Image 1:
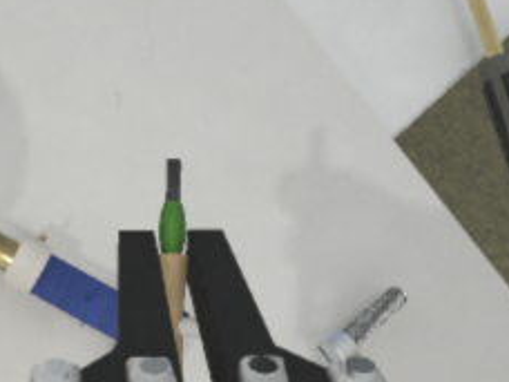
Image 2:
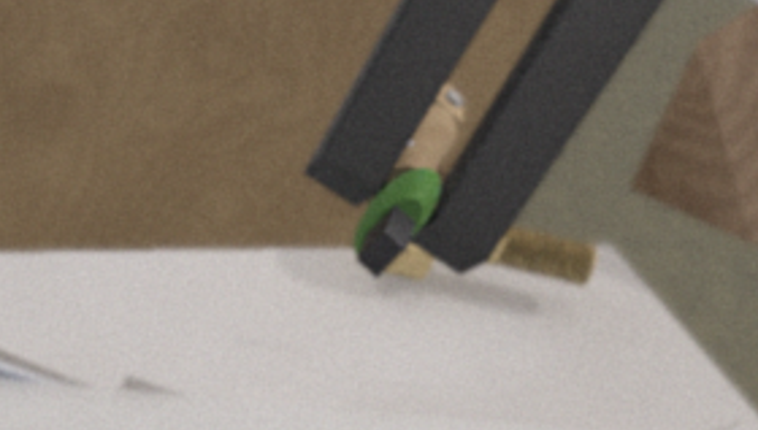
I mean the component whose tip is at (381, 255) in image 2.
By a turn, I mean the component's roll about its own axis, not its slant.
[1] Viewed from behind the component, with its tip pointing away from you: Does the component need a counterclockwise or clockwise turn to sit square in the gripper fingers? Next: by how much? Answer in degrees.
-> clockwise, 9°
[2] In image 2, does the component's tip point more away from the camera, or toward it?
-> toward
